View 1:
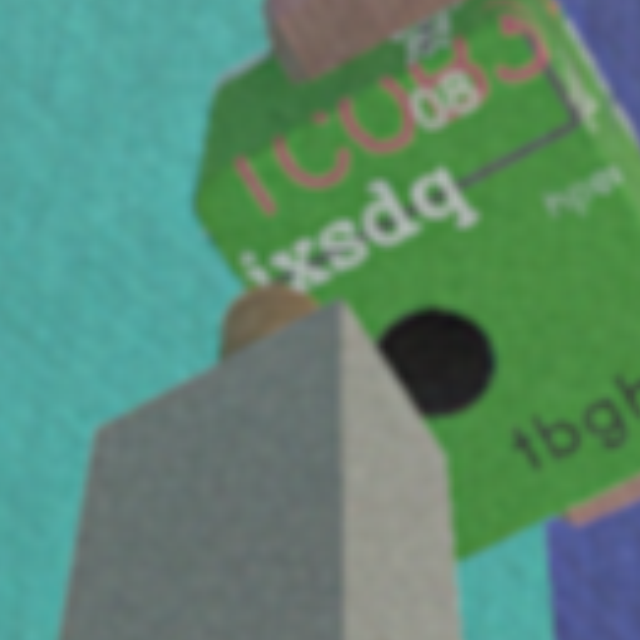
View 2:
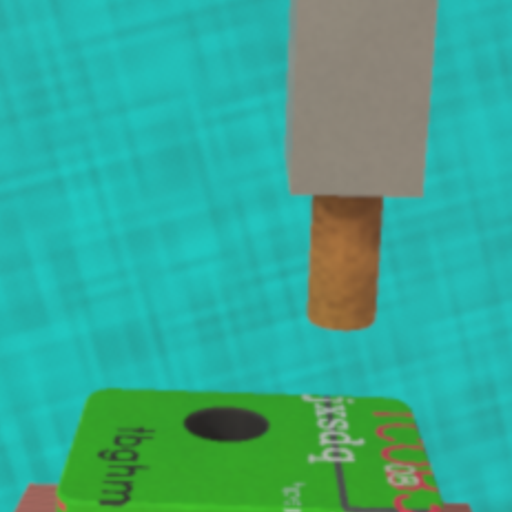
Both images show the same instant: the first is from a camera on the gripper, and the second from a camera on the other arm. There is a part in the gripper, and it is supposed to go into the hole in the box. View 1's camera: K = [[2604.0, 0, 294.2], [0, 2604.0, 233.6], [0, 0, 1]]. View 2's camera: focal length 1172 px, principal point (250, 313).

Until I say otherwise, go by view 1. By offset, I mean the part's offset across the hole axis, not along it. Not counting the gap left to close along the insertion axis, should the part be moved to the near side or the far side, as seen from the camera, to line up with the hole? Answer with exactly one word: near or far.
far
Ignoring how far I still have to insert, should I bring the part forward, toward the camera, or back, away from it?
I should bring it back.
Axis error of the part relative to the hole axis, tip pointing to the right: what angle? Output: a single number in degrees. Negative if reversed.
-1
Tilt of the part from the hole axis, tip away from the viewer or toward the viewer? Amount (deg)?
0°
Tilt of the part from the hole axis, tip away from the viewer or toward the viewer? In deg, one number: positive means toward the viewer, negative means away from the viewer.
0
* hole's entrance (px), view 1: (433, 363)
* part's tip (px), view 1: (274, 330)
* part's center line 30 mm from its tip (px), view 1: (265, 546)
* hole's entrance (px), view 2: (226, 423)
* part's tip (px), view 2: (341, 319)
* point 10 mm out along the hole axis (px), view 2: (229, 339)
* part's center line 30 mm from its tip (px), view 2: (355, 50)
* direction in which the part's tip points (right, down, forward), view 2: [-0.02, 0.94, 0.34]
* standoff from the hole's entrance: 10.7 mm
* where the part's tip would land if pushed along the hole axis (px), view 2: (335, 406)
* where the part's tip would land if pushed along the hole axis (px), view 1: (280, 268)
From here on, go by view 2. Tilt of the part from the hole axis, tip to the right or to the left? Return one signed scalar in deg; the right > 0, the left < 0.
1
